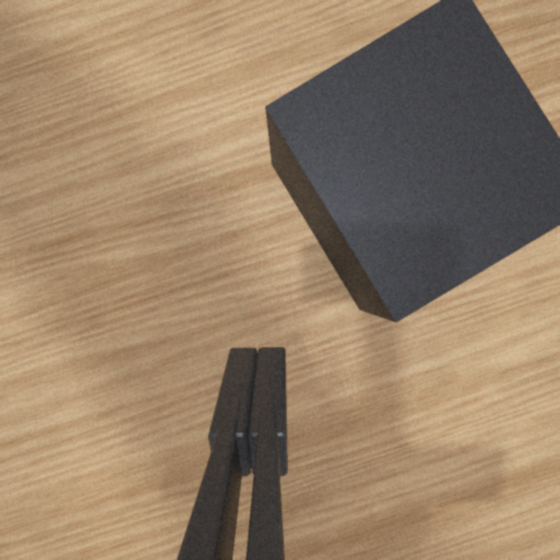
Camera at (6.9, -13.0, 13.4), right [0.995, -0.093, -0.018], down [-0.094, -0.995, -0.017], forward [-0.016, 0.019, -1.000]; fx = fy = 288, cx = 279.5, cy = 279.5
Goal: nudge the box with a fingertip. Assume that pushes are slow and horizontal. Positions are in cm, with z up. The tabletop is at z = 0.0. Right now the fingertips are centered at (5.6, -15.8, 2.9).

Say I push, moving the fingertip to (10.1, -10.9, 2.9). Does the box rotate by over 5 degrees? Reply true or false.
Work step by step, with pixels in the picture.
The push goes from (258, 365) to (368, 220).
In the picture, it goes mostly up.
The center of mass is at (401, 179). Projected to the push's height, it's at (408, 172).
The push's line passes through the center of mass.
Pushing up, through the center of mass, slides it with almost no turn.
Answer: false

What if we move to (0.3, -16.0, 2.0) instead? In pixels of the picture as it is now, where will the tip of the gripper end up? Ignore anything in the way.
(126, 377)
